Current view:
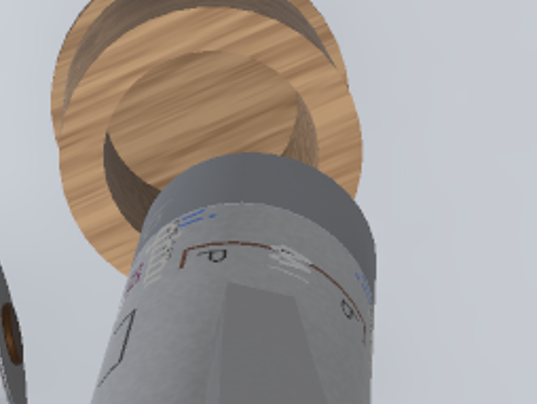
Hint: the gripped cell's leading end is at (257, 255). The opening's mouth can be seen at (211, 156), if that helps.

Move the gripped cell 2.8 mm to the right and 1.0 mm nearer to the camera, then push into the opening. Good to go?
Not yet. That move goes the wrong way. Swing the gripped cell's tail end 12.1 degrees to the right and 9.1 degrees nearer to the camera, pivoting on its tip. Shift the gripped cell 2.8 mm to the left and 1.0 mm nearer to the camera. Then slide it straight in.
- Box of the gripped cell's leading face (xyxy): [141, 150, 376, 354]
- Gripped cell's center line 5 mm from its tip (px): (253, 279)
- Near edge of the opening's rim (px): (187, 53)
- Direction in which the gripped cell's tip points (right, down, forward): [0.15, -0.38, 0.91]
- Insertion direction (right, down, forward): [-0.03, -0.19, 0.98]
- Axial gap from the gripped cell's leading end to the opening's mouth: 36.7 mm
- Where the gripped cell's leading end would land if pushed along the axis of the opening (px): (233, 158)
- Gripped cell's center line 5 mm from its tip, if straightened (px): (261, 271)
